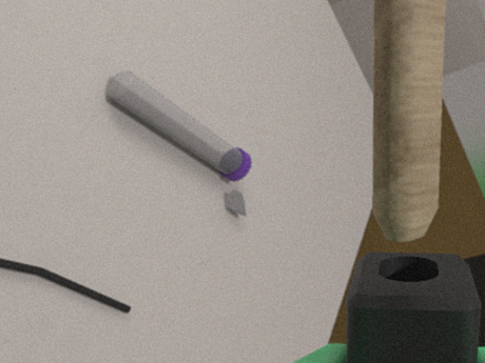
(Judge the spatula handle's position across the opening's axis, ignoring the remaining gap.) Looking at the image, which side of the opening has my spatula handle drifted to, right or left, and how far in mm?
Left, 0.7 mm
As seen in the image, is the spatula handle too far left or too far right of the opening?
Too far left
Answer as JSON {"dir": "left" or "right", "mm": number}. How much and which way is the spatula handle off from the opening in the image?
{"dir": "left", "mm": 0.7}
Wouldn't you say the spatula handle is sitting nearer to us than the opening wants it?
Yes
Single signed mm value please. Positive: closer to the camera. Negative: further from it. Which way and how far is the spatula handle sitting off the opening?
11.9
